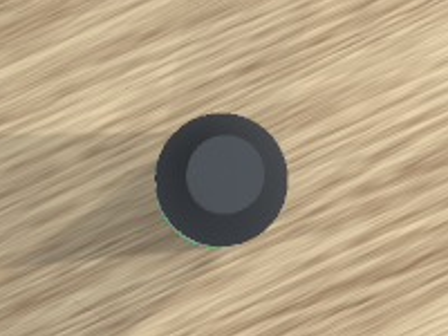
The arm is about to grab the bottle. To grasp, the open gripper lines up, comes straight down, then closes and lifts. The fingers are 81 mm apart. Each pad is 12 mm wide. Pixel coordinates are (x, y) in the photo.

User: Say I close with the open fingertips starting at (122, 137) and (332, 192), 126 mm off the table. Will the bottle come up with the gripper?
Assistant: Yes
